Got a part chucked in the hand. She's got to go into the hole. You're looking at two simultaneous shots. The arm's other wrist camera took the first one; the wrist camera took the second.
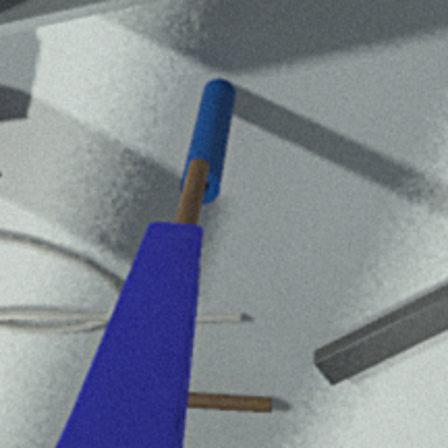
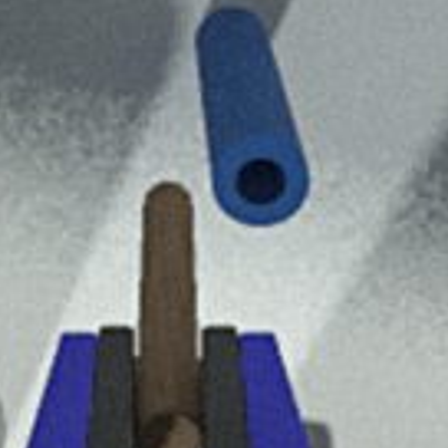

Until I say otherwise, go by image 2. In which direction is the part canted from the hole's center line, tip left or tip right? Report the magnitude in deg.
right, 1.0°
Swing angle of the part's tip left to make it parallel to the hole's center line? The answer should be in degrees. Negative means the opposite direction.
1.0
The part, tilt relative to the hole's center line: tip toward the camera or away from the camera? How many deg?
toward, 0.2°
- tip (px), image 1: [198, 166]
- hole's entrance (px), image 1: [200, 188]
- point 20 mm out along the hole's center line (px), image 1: [187, 247]
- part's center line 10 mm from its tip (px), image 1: [192, 194]
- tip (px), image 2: [167, 203]
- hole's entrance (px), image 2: [260, 181]
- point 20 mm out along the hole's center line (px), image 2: [282, 285]
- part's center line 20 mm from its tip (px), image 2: [167, 316]
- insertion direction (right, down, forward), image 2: [-0.02, -0.27, 0.96]
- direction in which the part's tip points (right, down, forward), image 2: [0.00, -0.28, 0.96]
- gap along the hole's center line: 4.2 mm
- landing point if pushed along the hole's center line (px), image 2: [167, 184]
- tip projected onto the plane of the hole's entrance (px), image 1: [201, 155]
